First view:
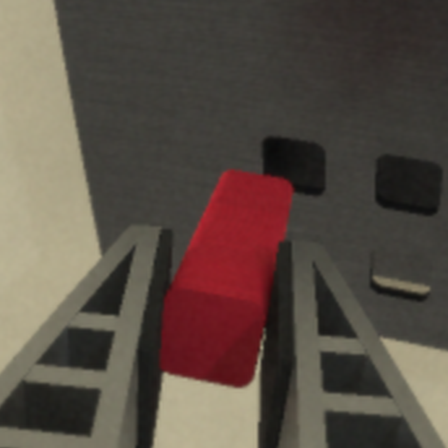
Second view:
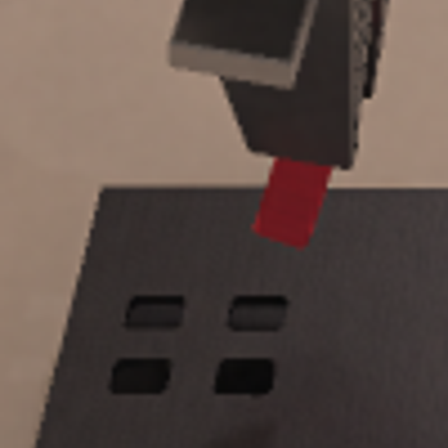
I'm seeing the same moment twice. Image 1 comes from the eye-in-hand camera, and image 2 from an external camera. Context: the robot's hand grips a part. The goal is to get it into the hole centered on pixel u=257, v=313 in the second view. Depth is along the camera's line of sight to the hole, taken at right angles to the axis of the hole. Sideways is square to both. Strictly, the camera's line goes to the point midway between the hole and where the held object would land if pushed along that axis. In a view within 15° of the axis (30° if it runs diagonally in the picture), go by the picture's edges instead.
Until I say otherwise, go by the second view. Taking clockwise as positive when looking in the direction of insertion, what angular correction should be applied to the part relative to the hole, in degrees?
-8°
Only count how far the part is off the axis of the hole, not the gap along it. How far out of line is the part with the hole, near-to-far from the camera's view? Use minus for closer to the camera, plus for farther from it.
-1.5 mm
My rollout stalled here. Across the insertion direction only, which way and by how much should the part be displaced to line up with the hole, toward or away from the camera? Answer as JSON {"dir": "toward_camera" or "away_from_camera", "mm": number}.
{"dir": "away_from_camera", "mm": 1.5}
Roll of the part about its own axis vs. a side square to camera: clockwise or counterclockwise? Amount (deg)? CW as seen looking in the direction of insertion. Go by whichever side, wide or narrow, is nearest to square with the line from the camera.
Unclear from this view: probably between 9 degrees clockwise and 23 degrees counterclockwise. I'd look again from closer, or from another side.
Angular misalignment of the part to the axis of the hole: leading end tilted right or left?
Left
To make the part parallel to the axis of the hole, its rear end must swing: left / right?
Left
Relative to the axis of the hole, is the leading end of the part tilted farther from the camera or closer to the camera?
Farther
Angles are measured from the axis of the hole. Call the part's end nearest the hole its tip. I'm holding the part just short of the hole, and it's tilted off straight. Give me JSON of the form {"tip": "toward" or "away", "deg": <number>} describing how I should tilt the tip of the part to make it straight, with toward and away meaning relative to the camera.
{"tip": "toward", "deg": 16}
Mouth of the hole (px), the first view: (293, 166)
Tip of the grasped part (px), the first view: (252, 208)
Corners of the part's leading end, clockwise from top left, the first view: (222, 167), (295, 181), (282, 248), (212, 234)
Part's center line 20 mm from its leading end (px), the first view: (232, 270)
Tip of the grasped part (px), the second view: (285, 221)
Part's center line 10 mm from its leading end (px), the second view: (297, 183)
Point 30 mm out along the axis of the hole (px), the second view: (242, 168)
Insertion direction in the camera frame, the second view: [0.05, 0.79, 0.61]
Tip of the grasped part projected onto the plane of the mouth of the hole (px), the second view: (294, 314)
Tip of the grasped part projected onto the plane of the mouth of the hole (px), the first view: (295, 131)
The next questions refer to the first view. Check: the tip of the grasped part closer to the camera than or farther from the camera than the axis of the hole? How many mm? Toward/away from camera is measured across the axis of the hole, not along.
6.0 mm closer
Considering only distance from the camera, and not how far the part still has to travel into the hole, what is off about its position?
It is too close to the camera
